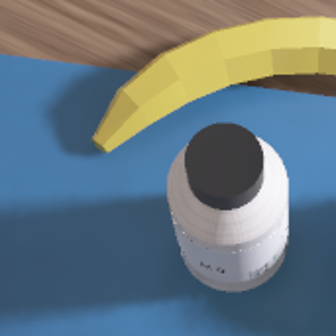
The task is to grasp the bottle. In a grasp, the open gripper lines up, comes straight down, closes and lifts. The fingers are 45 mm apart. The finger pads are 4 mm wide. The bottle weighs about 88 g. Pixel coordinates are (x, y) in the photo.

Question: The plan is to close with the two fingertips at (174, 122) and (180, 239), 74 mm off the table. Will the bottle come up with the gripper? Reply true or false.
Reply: false
